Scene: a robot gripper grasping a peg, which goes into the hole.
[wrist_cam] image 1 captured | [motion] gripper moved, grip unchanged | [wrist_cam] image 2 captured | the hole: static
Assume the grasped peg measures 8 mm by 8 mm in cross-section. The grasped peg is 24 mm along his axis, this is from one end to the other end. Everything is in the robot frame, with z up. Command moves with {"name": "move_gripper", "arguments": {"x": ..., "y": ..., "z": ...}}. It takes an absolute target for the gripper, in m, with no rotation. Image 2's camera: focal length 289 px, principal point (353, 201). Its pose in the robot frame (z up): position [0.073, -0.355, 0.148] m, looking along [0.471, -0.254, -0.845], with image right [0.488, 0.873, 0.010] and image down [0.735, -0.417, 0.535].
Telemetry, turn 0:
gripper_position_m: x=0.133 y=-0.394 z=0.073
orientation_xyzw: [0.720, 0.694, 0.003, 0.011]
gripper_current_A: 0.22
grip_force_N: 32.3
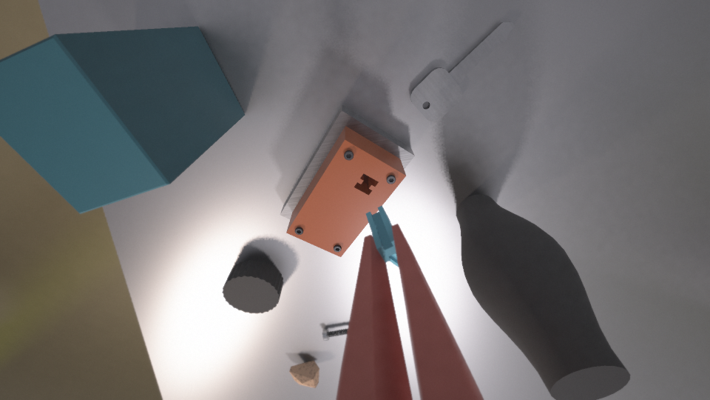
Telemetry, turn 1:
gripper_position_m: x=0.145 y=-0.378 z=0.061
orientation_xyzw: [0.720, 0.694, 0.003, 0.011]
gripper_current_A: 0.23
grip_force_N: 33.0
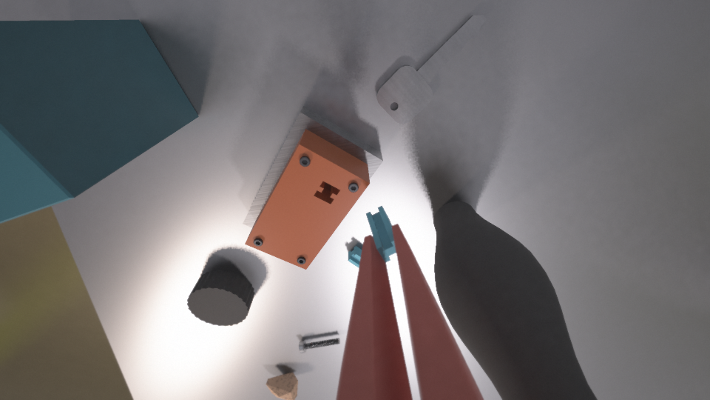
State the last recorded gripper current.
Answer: 0.23 A
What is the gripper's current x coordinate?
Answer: 0.145
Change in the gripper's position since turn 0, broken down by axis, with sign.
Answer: x=0.012 y=0.016 z=-0.012
